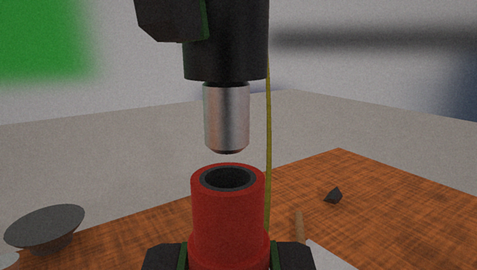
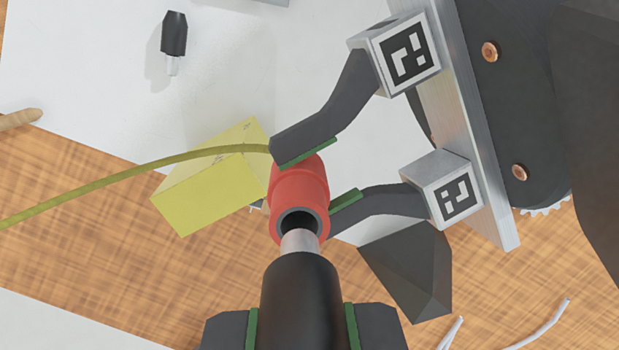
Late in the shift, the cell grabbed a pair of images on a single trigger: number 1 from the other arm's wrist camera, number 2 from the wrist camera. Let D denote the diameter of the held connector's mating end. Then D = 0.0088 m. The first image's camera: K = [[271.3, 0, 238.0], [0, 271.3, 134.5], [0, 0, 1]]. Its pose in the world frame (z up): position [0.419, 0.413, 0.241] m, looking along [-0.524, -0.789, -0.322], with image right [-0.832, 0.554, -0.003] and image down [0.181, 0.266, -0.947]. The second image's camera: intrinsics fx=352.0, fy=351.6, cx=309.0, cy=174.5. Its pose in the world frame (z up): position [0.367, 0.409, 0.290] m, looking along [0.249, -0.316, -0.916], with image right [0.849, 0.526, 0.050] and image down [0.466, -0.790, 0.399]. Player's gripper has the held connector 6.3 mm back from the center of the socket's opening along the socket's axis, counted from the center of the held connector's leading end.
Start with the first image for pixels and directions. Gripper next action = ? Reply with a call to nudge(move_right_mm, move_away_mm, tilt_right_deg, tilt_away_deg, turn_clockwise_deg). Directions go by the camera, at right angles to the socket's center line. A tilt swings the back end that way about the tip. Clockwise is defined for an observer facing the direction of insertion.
nudge(0.0, 0.0, 0, 0, 0)
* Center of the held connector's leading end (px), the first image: (227, 148)
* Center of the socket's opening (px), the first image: (227, 177)
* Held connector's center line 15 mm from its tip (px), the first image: (225, 71)
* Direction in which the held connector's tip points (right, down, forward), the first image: [0.00, 0.95, 0.31]
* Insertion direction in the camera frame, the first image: [0.00, 0.95, 0.31]
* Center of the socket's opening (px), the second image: (299, 227)
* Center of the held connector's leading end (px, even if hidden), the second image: (299, 241)
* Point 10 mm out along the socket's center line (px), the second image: (300, 251)
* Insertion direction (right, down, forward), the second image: [-0.04, -0.40, 0.91]
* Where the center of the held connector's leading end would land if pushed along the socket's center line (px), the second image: (299, 227)
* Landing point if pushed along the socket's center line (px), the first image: (227, 177)
